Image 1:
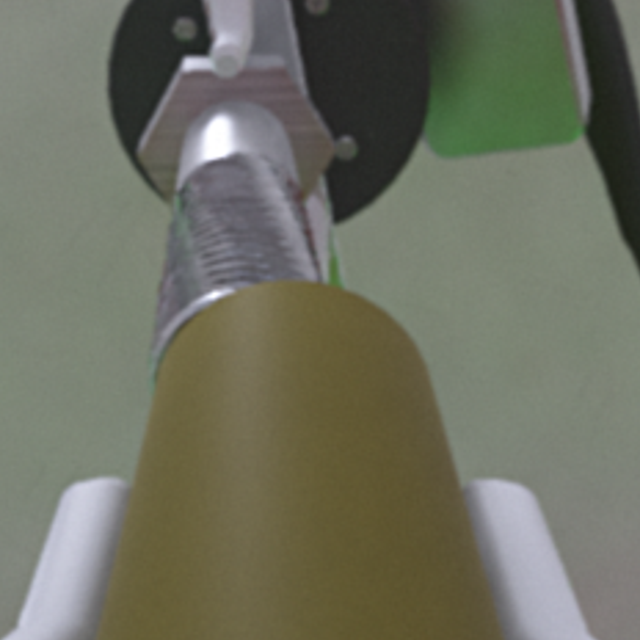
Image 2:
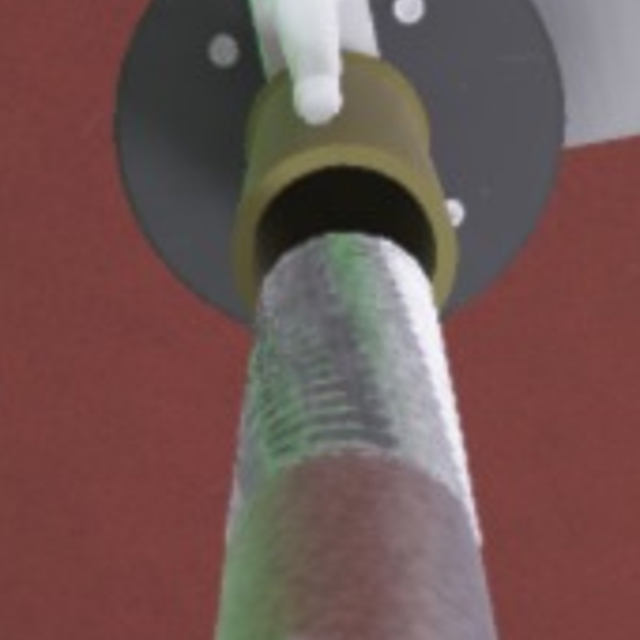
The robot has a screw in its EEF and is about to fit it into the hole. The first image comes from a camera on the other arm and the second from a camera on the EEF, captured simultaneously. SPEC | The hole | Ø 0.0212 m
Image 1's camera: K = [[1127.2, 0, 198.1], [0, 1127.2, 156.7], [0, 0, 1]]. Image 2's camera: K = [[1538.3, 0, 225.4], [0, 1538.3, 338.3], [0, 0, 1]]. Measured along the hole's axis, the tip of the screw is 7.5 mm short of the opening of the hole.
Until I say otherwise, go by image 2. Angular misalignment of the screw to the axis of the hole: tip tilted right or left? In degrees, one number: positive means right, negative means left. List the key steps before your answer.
Tip at (344, 314)
50 mm back along its center line: (351, 526)
If it were straight, that would be at (354, 497)
The difference has a component of 4.8 px left
At about 12.52 px/mm, that's 4.8 / 12.52 = 0.4 mm
Its rear end leans asin(0.4 / 50) = 0° that way
Answer: 0

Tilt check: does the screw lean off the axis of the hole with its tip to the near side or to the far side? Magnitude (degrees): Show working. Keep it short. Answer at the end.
If it were straight, the screw would be seen about 17° from end-on
It's seen about 20° from end-on
Its rear end leans 20 - 17 = 3° to the far side, so its tip points to the near side
Answer: near side, 3 deg

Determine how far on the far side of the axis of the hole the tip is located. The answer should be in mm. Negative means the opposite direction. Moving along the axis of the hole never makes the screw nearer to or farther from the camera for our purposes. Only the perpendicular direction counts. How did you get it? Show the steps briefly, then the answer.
Image 2: tip at (344, 314), hole at (343, 255)
Image 1: tip at (245, 383), hole at (293, 410)
Let g be the gap along the axis, d the offset away from image 2's camera, and s the offset to the right in image 2
s ≈ -0.3 mm
In image 2 it looks 6.5 mm out along the axis: 0.26 g + 0.97 d = 6.5
In image 1 it looks 2.6 mm out along the axis: 0.47 g - 0.14 d + 0.87 s = 2.6
Solving: g = 7.5 mm, d = 4.7 mm
Answer: 4.7

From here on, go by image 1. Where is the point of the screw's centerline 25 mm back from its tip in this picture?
(242, 292)

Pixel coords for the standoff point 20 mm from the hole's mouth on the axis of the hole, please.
(291, 323)

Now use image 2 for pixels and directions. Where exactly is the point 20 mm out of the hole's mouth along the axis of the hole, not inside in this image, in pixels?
(346, 305)

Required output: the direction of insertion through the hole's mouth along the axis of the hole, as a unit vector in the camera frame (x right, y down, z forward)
[0.06, -0.31, 0.95]

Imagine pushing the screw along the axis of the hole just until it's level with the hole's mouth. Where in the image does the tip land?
(343, 295)

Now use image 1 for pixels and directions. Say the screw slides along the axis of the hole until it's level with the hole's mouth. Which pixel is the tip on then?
(243, 420)

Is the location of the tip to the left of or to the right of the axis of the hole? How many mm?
left, 4.6 mm

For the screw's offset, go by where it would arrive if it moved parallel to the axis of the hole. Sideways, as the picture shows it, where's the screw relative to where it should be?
Too far left
